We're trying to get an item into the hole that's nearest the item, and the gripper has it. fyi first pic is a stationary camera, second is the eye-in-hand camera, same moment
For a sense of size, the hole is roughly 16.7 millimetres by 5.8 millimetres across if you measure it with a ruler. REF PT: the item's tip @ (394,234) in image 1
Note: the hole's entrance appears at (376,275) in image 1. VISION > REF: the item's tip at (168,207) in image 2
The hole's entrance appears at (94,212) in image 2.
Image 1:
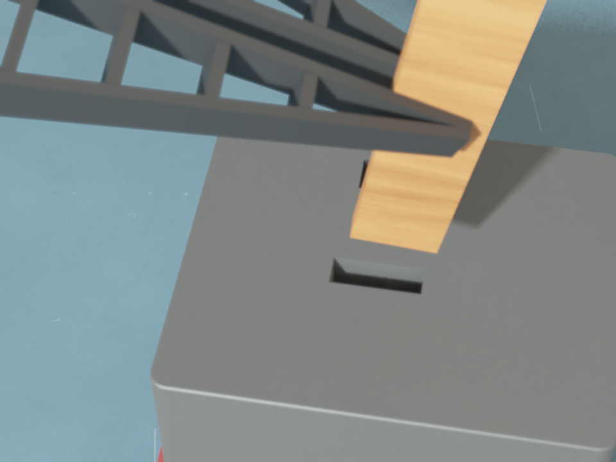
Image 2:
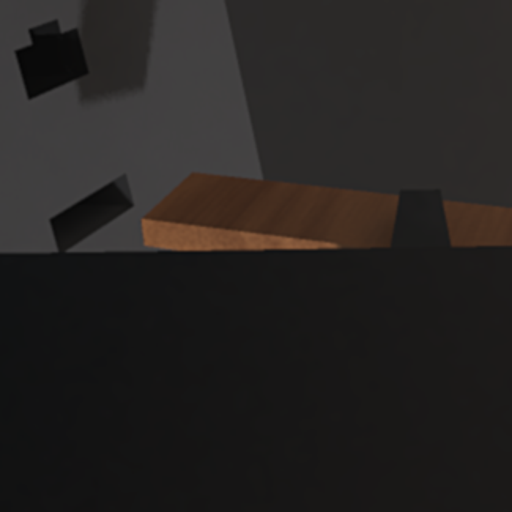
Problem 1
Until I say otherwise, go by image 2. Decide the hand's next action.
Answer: Tilt the item's rear end 5° up in the image and 11° toward the camera, pivoting on its tip. Move the item 1 mm down in the image and 2 mm toward the camera. Then guide it straight in.
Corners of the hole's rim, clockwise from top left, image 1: (333,257), (424,268), (421,294), (328,282)
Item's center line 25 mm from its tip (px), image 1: (422,159)
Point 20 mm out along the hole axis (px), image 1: (382,203)
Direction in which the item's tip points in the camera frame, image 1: [-0.12, 0.48, 0.87]
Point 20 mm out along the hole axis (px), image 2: (200,216)
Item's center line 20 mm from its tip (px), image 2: (293,222)
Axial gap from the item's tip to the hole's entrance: 12 mm
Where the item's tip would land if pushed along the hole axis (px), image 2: (105,205)
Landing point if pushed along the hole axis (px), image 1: (390,277)
